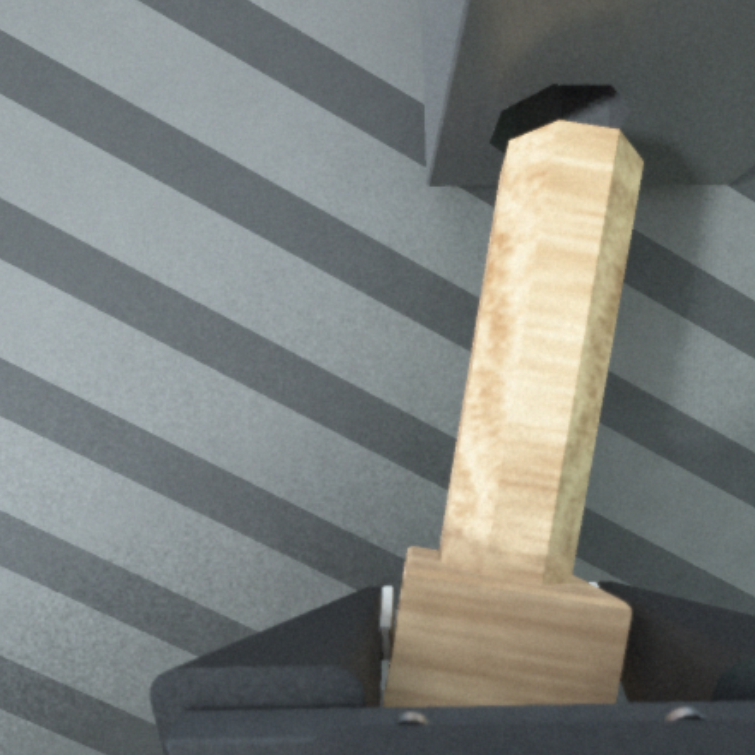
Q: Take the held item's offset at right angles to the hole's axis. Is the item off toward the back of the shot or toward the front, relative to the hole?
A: Toward the front
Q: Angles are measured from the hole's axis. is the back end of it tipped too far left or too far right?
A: left
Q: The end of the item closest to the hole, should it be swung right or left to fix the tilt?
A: It should be swung left.
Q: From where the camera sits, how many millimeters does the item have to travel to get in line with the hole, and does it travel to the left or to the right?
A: 2 mm, to the left
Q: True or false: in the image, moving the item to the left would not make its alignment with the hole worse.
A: True
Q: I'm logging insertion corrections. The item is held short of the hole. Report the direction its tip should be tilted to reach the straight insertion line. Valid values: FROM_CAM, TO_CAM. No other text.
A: TO_CAM
